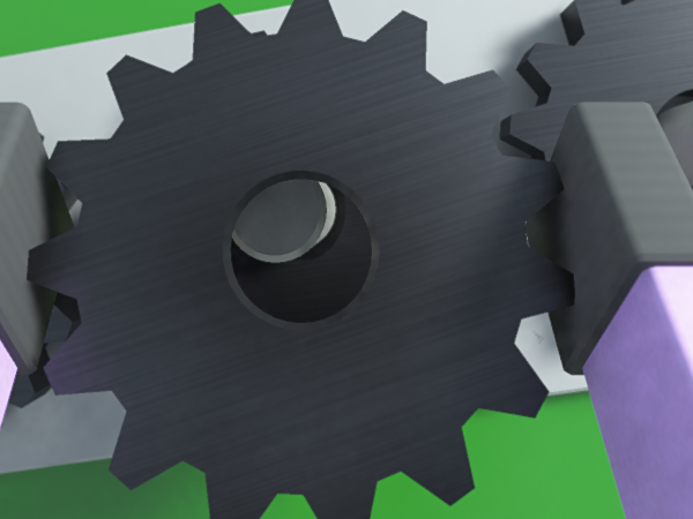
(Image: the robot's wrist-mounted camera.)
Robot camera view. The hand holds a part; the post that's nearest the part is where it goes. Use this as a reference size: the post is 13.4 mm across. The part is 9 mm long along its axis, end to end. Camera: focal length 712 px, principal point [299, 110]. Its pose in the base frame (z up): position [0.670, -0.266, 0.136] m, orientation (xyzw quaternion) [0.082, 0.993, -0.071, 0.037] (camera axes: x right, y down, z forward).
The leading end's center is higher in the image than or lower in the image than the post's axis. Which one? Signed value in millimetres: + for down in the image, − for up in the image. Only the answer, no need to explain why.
4.8

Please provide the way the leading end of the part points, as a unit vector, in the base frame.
[0.09, 0.06, -0.99]

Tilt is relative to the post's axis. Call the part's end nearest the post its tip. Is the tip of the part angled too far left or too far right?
Too far left

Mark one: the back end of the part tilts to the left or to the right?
right

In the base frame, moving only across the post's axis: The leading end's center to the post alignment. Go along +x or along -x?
+x

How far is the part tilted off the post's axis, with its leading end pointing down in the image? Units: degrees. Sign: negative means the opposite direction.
4

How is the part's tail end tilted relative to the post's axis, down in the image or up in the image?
up

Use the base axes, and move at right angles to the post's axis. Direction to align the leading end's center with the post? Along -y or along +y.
-y

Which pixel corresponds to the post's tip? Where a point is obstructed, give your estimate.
[274, 210]

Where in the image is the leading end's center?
[301, 249]

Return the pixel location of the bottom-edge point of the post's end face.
[274, 255]

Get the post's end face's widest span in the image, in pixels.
90

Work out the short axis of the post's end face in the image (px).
88

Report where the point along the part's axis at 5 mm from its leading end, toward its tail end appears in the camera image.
[301, 248]

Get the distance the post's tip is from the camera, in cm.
9.2 cm

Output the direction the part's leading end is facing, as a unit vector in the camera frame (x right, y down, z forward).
[0.01, 0.21, 0.98]

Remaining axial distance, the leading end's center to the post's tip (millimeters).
Can't tell exactly when looking along the axis: probably 0 to 11 mm. A look from the side would help.

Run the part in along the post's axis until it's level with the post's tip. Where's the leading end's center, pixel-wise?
[303, 248]
